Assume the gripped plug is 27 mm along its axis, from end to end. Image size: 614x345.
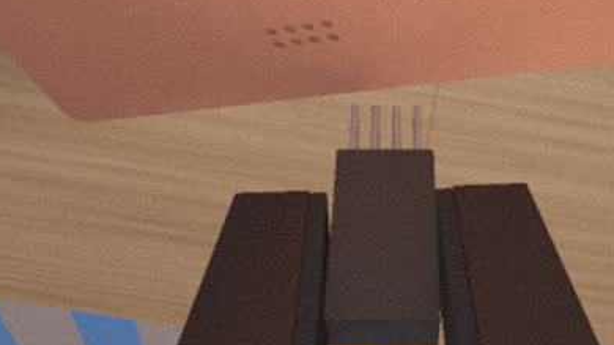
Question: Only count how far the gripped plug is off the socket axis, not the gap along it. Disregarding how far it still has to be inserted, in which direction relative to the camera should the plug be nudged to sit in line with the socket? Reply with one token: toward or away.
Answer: toward
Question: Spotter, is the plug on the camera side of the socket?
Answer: No
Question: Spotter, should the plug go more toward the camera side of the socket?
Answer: Yes
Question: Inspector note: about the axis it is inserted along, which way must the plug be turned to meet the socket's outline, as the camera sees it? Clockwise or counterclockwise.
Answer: counterclockwise
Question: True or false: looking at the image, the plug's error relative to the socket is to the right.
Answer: True
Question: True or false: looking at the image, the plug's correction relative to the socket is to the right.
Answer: False
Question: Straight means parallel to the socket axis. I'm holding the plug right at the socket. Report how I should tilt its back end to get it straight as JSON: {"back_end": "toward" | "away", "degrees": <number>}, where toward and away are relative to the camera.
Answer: {"back_end": "away", "degrees": 2}
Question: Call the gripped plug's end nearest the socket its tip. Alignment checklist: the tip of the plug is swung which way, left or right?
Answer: left
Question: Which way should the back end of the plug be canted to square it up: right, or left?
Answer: It should be canted left.
